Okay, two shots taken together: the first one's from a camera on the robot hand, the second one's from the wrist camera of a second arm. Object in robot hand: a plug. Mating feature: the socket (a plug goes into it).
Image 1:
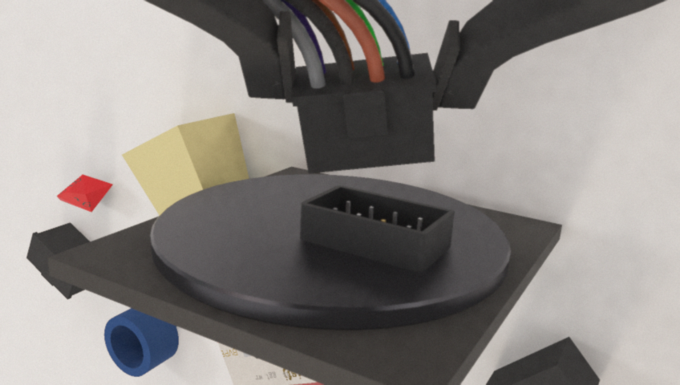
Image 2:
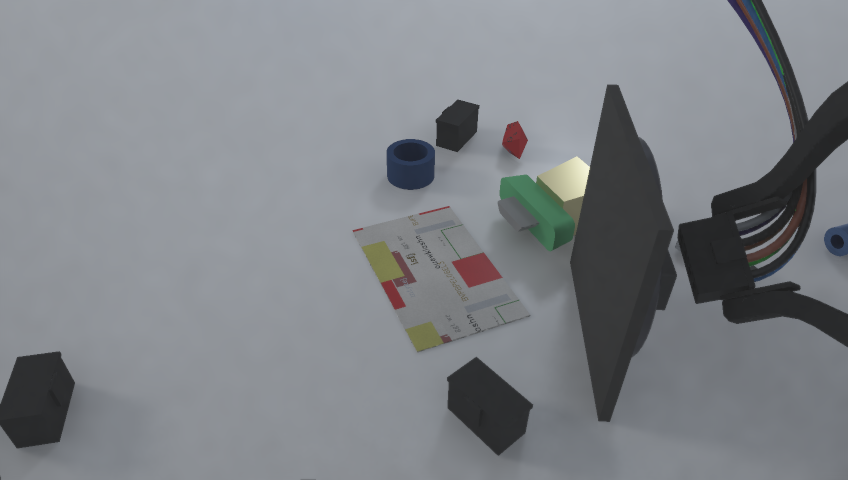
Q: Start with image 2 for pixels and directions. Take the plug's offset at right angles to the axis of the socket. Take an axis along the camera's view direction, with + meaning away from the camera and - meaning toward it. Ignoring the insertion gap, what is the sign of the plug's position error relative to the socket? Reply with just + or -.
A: +

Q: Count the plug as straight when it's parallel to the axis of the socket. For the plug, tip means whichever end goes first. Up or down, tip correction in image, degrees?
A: Up 14.2°

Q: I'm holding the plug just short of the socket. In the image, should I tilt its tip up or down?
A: Up

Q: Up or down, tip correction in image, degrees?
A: Up 14.2°

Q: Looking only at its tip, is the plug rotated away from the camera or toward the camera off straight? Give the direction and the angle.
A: Away from the camera, 13.3°

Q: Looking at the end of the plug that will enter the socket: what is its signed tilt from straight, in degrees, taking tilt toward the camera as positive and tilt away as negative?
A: -13.3°

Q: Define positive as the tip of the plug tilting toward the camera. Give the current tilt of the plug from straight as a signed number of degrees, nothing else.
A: -13.3
